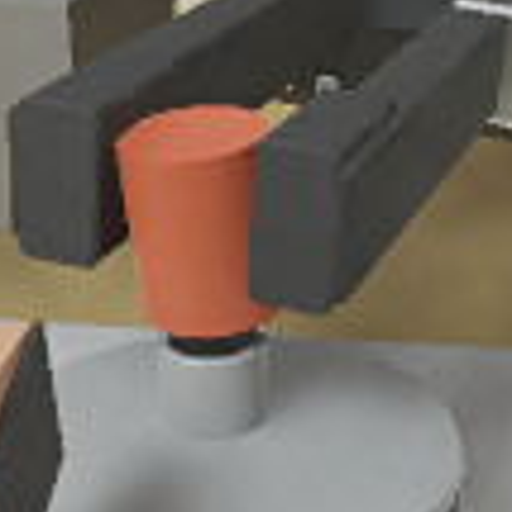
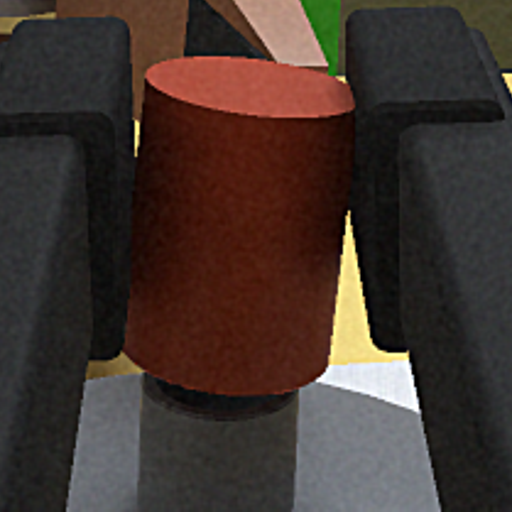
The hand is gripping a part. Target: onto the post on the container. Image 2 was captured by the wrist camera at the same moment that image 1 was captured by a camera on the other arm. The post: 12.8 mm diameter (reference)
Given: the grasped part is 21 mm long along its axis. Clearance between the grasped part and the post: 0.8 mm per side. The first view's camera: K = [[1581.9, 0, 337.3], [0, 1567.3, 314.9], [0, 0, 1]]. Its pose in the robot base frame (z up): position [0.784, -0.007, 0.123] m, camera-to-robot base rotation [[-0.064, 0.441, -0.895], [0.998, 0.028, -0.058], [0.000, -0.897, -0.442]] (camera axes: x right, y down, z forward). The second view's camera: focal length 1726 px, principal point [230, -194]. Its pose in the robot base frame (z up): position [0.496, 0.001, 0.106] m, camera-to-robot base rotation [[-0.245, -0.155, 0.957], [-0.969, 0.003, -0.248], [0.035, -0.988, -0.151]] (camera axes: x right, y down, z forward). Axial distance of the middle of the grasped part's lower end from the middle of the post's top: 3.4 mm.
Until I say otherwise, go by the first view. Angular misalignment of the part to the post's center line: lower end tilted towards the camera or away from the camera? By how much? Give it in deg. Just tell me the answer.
1 degree away
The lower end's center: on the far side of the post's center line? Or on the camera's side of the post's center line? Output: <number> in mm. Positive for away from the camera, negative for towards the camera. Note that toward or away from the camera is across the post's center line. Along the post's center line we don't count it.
2
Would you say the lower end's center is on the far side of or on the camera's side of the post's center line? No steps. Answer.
far side
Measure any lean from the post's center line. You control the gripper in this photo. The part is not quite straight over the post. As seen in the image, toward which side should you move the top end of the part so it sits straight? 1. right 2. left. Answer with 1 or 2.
1
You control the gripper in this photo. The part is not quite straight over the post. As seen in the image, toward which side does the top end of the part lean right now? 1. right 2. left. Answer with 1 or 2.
2
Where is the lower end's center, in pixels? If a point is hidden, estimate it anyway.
[216, 304]
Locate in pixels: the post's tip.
[211, 337]
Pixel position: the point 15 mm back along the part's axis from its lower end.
[199, 186]
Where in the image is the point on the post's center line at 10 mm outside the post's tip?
[208, 259]
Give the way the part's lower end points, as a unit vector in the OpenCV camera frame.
[0.09, 0.88, 0.46]
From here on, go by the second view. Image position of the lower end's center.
[223, 349]
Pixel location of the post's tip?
[220, 378]
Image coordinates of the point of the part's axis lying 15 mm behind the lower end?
[244, 165]
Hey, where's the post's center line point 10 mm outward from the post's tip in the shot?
[224, 260]
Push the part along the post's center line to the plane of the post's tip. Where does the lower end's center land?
[221, 389]
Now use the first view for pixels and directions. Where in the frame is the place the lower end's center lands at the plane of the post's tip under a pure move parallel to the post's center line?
[217, 330]
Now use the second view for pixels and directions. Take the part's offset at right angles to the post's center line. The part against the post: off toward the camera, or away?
toward the camera
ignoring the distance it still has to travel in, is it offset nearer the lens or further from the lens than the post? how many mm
nearer the lens, 2 mm
